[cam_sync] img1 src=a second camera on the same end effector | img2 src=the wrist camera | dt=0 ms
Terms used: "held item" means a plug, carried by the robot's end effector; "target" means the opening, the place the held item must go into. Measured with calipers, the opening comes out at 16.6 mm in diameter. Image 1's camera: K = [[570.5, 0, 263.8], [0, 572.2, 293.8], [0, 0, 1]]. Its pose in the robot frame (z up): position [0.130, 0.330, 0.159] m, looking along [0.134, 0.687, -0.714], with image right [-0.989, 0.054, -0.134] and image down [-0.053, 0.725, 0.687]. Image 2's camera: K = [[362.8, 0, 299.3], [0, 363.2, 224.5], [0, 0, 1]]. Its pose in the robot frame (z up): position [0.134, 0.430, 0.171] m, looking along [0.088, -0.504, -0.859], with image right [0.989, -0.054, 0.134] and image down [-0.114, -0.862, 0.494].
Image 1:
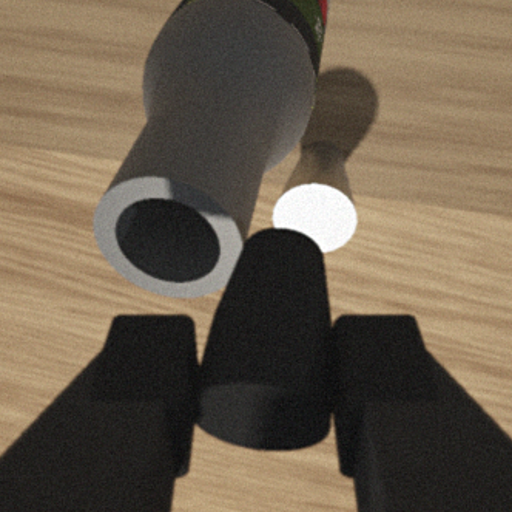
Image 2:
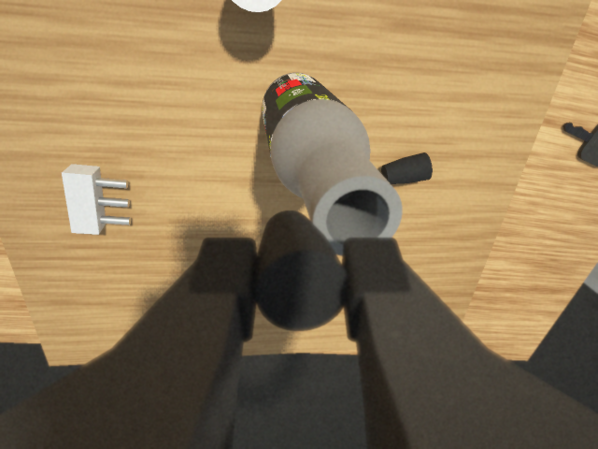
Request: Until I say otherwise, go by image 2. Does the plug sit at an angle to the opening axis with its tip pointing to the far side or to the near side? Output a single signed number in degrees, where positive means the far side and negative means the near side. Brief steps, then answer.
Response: Tip at (288, 233)
20 mm back along its center line: (298, 274)
If it were straight, that would be at (299, 285)
The difference has a component of 9.6 px to the near side
At about 4.02 px/mm, that's 9.6 / 4.02 = 2.4 mm
Its back end leans asin(2.4 / 20) = 7° that way, so its tip points to the far side
=> 7
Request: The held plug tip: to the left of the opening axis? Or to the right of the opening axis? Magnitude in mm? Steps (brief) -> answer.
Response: Tip at (288, 233), opening at (358, 219)
Gap along the axis ≈ 2.4 mm
Pushed straight in, it lands at (287, 228)
Its miss has a component of 69.1 px left
Scale that way ≈ 3.96 px/mm
Offset = 69.1 / 3.96 = 17.4 mm
=> 17.4 mm left
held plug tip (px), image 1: (283, 256)
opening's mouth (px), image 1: (167, 243)
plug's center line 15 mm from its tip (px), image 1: (270, 340)
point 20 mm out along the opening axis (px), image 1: (128, 340)
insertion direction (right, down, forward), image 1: [0.13, -0.69, 0.71]
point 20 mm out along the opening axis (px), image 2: (384, 265)
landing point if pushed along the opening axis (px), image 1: (284, 246)
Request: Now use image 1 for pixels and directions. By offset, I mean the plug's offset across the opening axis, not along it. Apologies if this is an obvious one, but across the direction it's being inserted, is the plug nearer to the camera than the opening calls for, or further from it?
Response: nearer
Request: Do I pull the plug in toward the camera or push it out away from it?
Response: Push it out away from the camera, 6.1 mm.
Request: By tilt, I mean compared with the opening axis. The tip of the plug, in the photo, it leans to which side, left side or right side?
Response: left
